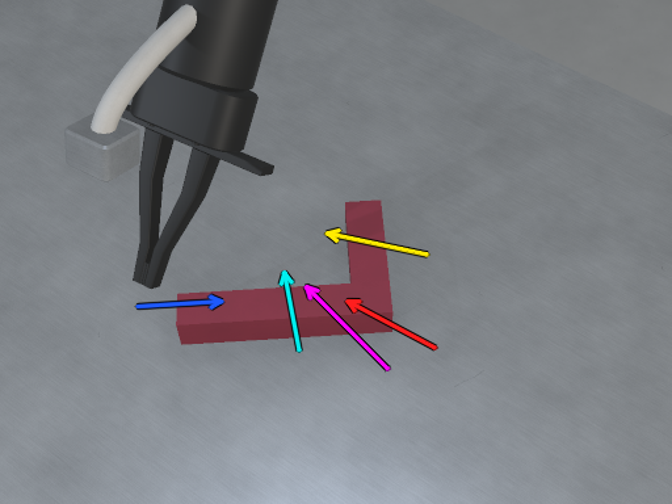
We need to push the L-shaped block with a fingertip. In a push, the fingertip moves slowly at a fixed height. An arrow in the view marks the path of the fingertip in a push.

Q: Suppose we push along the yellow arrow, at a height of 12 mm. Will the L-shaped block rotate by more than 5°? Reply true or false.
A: true
